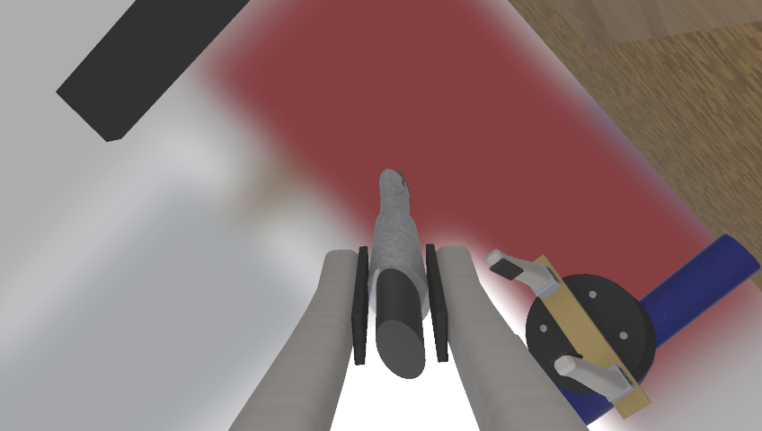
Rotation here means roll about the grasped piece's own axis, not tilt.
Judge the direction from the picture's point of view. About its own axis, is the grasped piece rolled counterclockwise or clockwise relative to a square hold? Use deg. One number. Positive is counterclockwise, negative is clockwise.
16

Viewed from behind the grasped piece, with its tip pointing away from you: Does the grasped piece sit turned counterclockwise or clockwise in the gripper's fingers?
Counterclockwise

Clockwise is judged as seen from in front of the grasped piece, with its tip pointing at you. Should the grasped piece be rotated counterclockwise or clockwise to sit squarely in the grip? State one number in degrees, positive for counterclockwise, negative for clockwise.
16
